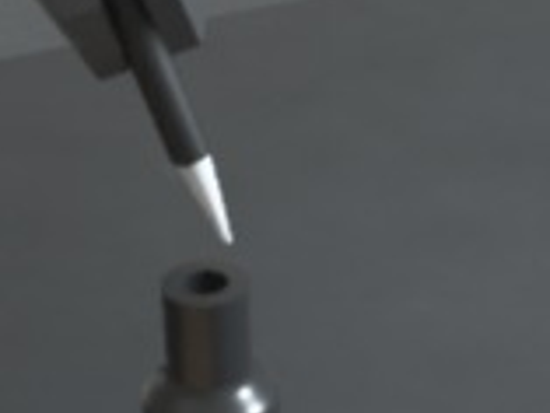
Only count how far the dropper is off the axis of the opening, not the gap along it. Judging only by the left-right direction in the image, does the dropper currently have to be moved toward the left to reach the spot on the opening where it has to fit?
Yes

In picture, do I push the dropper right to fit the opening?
No

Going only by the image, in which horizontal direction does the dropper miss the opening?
Rightward

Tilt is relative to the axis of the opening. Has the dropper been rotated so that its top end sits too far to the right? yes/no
no

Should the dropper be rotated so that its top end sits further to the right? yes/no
yes

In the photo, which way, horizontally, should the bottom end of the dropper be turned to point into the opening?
Left

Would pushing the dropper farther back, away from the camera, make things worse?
Yes

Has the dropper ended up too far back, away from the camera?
Yes

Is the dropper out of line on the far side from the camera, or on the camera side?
On the far side from the camera, 1.7 mm.

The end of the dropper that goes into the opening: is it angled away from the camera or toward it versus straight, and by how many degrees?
Toward the camera, 5°
